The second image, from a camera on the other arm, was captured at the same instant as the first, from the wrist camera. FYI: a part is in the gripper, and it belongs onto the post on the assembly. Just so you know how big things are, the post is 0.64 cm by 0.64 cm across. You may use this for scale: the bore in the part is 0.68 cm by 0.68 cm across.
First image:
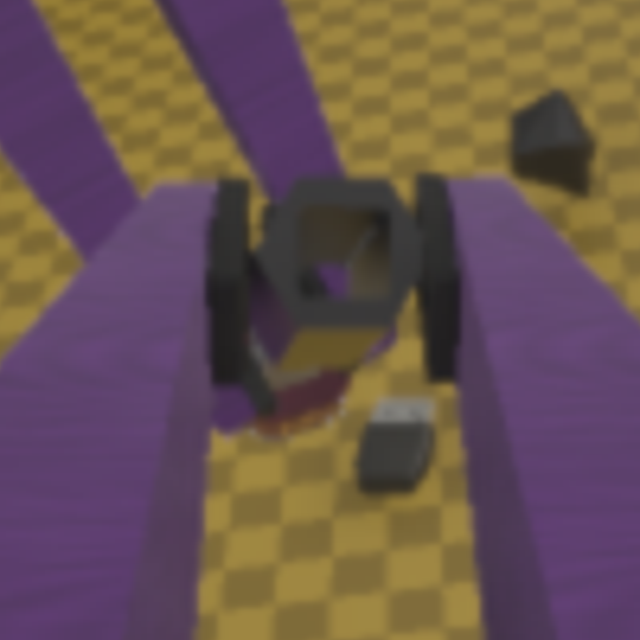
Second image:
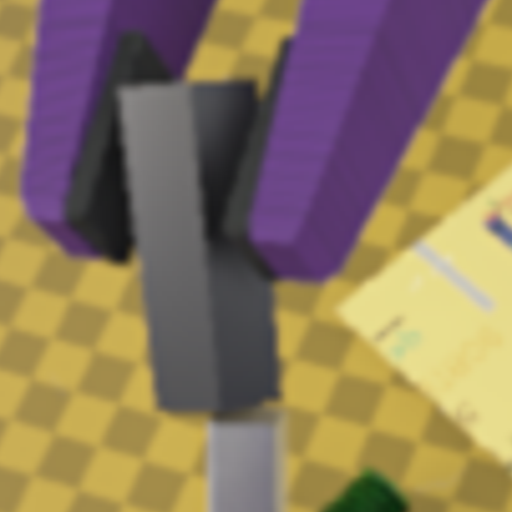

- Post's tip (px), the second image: (247, 415)
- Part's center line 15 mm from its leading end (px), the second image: (202, 232)
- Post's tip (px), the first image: (283, 317)
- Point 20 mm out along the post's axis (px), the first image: (281, 289)
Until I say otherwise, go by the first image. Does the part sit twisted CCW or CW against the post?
It sits twisted 17° CW.
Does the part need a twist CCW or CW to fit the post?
It needs a 17° twist CCW.
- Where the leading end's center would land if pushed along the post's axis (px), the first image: (310, 306)
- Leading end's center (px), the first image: (311, 304)
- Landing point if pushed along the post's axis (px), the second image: (218, 414)
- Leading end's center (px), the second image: (218, 399)
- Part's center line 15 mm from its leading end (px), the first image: (327, 278)
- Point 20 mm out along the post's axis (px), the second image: (246, 190)
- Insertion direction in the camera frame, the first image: [-0.05, 0.14, 0.99]
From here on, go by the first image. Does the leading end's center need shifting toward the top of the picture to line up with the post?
No
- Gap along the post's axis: 1 mm
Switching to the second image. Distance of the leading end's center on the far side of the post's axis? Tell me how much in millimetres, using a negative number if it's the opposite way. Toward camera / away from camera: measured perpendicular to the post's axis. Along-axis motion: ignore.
0
